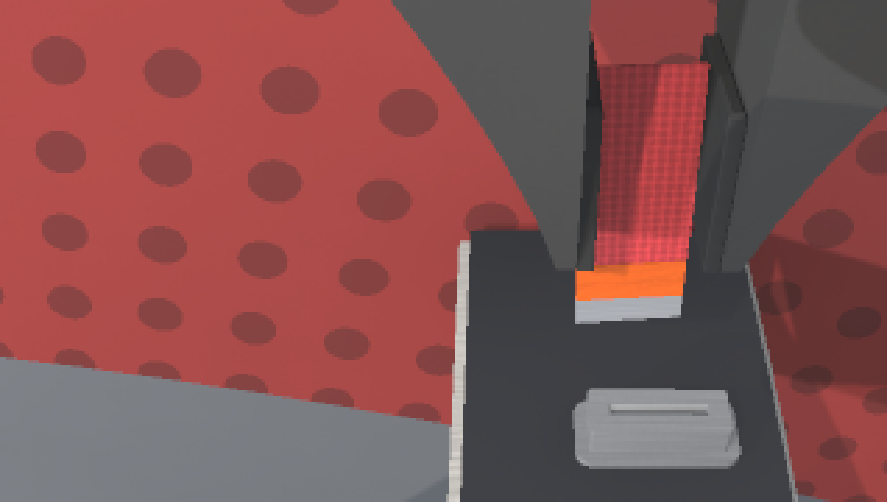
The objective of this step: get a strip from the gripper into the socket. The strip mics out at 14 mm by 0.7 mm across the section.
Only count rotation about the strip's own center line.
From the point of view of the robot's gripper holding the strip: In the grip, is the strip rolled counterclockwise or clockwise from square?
counterclockwise
